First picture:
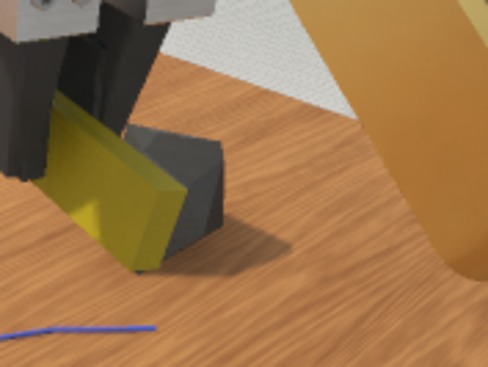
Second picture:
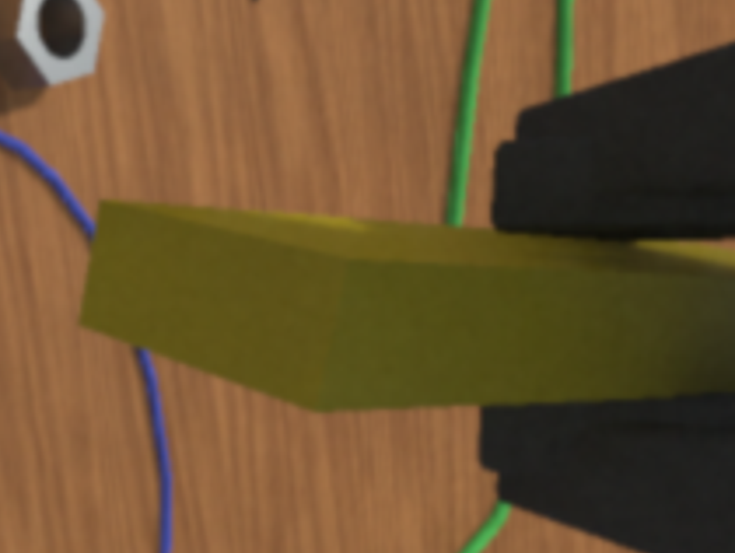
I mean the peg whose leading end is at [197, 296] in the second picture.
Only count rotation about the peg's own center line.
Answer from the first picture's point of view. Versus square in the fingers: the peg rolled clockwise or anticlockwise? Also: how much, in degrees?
clockwise, 12 degrees
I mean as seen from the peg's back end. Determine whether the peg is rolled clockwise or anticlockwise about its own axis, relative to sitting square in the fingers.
anticlockwise
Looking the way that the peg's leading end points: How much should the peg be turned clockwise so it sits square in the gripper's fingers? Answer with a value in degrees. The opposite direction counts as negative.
12
